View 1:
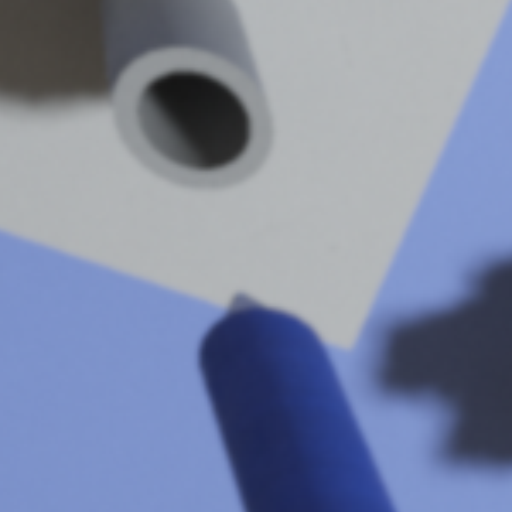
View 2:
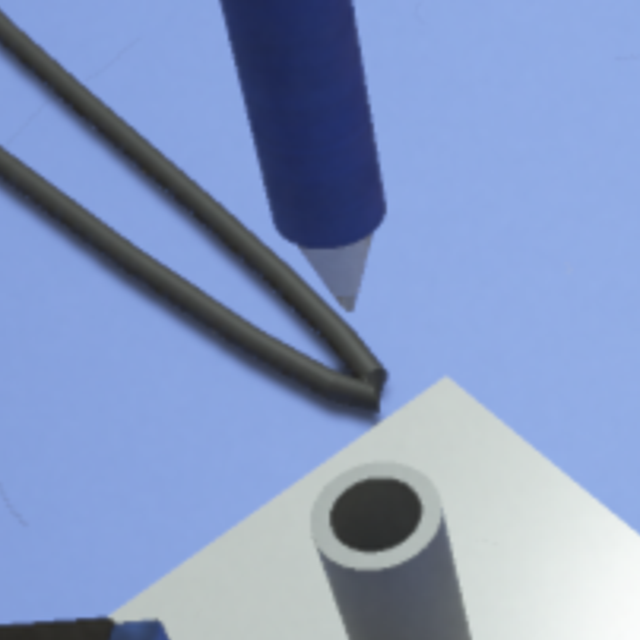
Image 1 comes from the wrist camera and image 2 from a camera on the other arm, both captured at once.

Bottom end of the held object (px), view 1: (240, 296)
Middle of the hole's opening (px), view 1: (195, 121)
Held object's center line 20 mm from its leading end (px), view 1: (277, 396)
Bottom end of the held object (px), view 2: (349, 309)
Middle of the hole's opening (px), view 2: (376, 514)
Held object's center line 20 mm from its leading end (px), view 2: (318, 156)
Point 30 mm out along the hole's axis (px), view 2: (331, 356)
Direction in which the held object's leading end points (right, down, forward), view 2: [-0.01, 0.65, 0.76]
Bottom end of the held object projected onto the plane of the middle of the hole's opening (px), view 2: (403, 516)
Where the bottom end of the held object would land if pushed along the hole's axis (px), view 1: (207, 150)
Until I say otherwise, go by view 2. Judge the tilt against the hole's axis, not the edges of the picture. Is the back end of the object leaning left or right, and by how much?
Right, 2°
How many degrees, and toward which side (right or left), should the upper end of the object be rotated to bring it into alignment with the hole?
2° to the left
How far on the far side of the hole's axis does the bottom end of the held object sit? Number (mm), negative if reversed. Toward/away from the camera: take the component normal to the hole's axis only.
-1.4
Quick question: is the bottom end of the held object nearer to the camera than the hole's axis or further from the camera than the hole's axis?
Nearer
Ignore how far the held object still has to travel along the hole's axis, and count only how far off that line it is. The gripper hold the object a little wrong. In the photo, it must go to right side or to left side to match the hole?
Left side
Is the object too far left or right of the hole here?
right
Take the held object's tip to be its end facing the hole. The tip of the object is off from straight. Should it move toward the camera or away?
away
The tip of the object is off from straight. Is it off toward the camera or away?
toward
